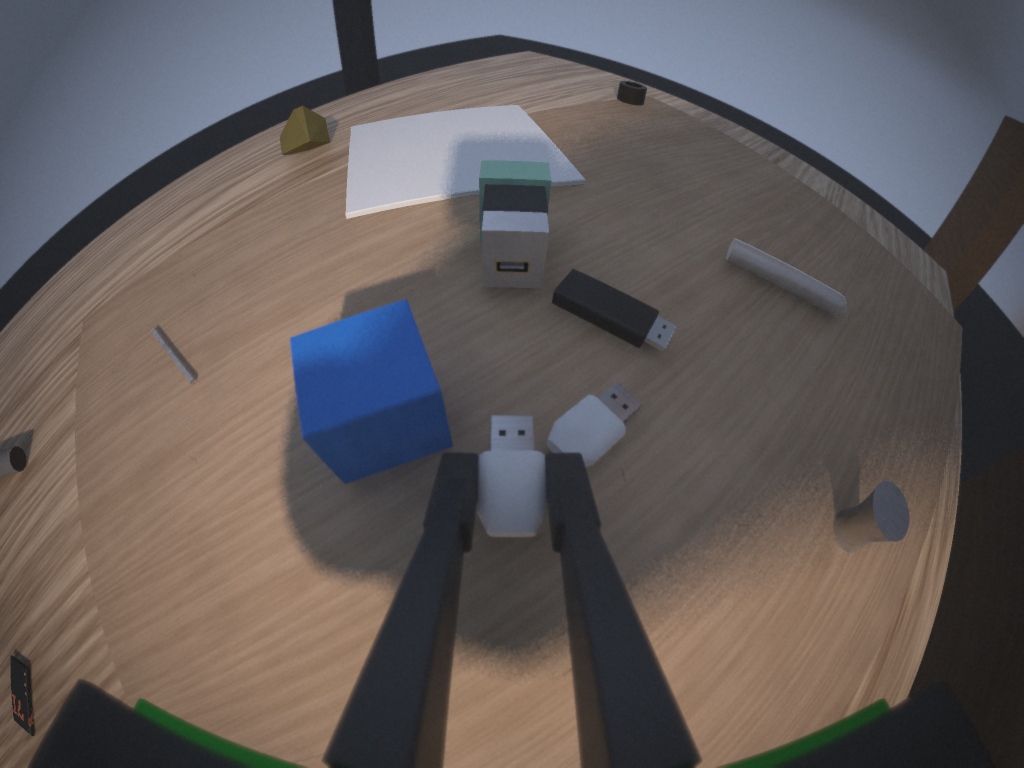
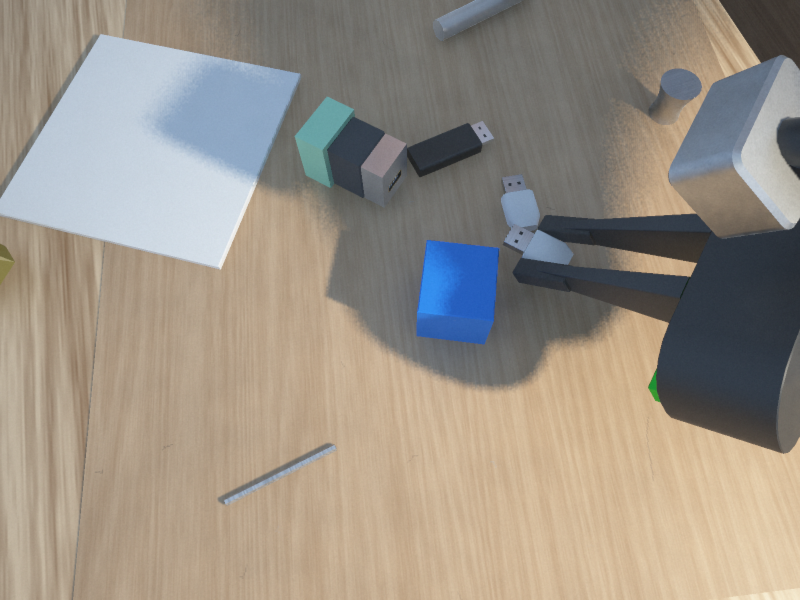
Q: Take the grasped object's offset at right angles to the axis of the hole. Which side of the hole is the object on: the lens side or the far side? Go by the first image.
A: the lens side
